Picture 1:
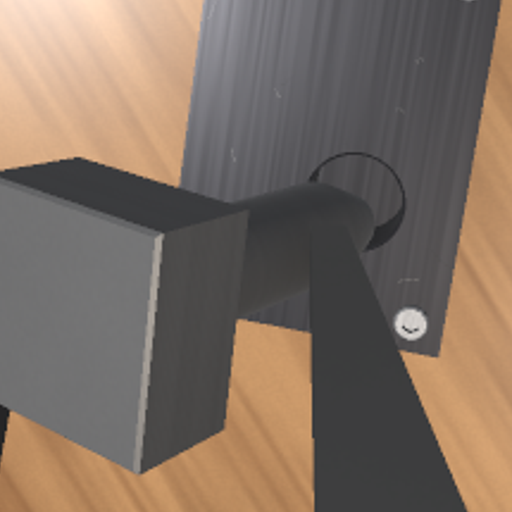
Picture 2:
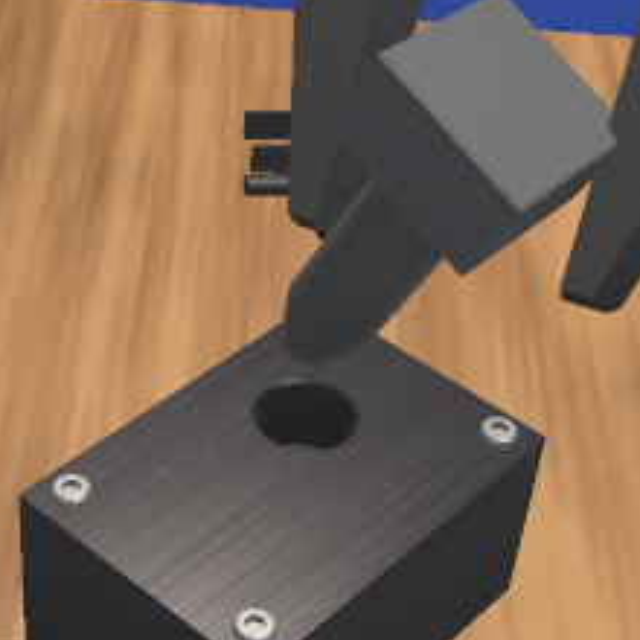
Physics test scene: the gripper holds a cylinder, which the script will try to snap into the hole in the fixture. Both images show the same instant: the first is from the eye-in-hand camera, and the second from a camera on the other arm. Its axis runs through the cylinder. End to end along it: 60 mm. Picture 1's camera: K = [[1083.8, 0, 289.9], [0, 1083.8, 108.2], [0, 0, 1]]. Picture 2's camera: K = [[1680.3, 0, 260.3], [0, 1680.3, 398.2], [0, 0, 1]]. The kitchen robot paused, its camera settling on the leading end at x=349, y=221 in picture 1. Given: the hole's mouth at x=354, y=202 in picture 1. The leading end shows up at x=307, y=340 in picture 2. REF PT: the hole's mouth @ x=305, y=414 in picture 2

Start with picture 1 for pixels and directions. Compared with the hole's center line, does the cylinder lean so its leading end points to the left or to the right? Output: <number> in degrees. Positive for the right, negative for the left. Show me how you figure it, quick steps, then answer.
Leading end at x=349, y=221
50 mm back along its center line: x=122, y=297
If it were straight, that would be at x=302, y=333
The difference has a component of 190.1 px to the left
At about 8.86 px/mm, that's 190.1 / 8.86 = 21.5 mm
Its rear end leans asin(21.5 / 50) = 25° that way, so its leading end points to the right
Answer: +25

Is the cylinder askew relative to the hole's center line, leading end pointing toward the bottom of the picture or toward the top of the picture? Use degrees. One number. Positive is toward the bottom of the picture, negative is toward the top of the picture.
+2

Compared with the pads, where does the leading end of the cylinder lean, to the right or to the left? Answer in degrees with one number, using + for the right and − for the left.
+35
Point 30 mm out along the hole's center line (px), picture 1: x=333, y=250
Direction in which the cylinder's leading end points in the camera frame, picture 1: [0.56, -0.09, 0.82]
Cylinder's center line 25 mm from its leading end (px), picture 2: x=382, y=249
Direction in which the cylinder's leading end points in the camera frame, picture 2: [-0.40, 0.48, 0.78]
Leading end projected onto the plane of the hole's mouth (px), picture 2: x=299, y=414
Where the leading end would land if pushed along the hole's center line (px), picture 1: x=359, y=198

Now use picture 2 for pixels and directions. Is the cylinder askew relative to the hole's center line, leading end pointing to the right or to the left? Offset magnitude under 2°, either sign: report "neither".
Left
